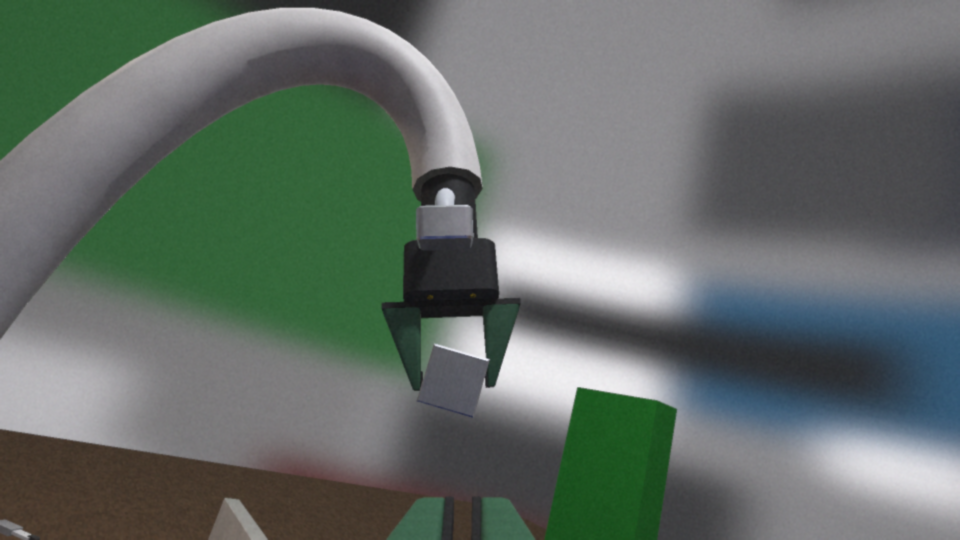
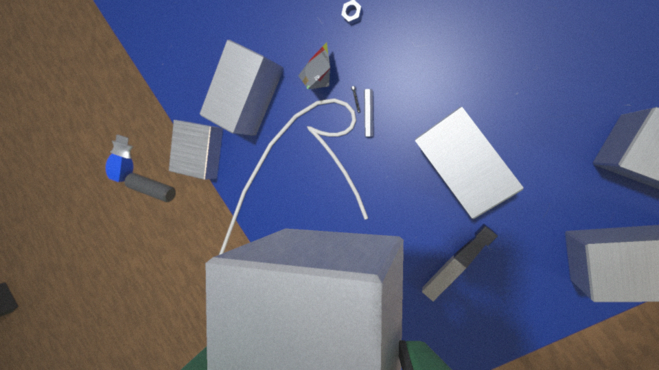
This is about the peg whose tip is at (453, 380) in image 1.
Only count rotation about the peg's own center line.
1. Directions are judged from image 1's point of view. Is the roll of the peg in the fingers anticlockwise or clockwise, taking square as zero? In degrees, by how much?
Clockwise, 18°

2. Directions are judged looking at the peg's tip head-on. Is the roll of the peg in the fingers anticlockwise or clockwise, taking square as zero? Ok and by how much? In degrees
Clockwise, 18°

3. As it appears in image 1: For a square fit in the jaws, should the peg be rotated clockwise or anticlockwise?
Anticlockwise

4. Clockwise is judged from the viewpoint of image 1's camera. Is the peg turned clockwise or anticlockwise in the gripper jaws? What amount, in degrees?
Clockwise, 18°
